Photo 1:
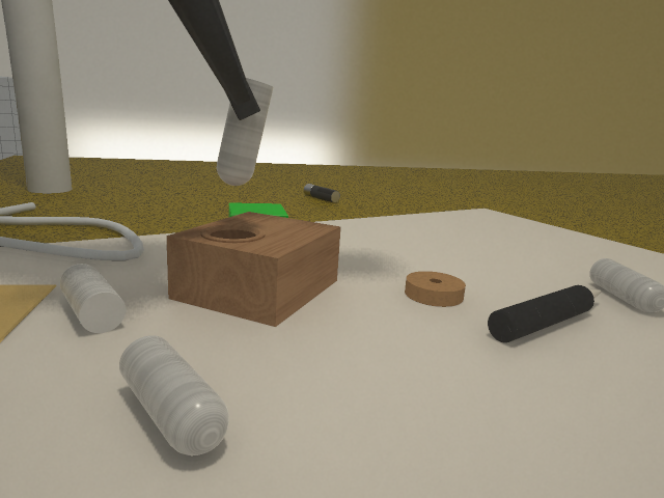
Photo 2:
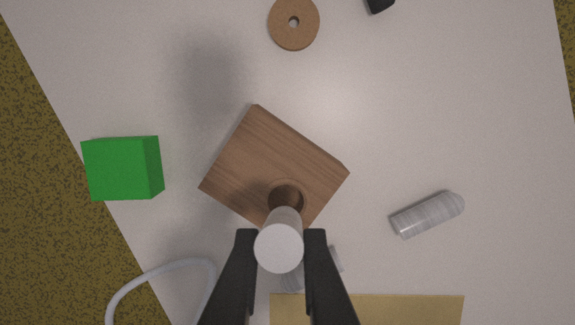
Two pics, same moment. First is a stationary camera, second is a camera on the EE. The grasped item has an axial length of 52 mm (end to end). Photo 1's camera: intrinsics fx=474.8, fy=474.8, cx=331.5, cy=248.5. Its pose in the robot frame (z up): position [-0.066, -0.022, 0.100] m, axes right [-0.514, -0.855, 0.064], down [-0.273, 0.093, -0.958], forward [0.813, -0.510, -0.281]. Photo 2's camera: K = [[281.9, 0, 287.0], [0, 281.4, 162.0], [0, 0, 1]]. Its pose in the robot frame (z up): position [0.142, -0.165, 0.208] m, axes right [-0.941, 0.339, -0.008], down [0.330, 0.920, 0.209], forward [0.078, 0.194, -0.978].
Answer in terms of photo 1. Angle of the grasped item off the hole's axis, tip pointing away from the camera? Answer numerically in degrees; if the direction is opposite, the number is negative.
-2
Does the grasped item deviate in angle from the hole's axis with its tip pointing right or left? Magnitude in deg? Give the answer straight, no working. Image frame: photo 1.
left, 12°
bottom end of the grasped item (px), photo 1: [231, 184]
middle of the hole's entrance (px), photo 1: [233, 231]
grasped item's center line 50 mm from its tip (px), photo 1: [253, 85]
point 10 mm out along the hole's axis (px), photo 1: [233, 213]
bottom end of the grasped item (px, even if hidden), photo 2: [285, 220]
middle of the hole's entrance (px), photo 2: [285, 203]
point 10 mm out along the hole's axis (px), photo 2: [285, 208]
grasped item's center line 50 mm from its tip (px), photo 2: [279, 247]
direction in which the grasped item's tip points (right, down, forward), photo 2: [0.04, 0.00, 1.00]
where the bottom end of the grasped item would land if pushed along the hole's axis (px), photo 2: [285, 204]
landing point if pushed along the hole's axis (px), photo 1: [231, 231]
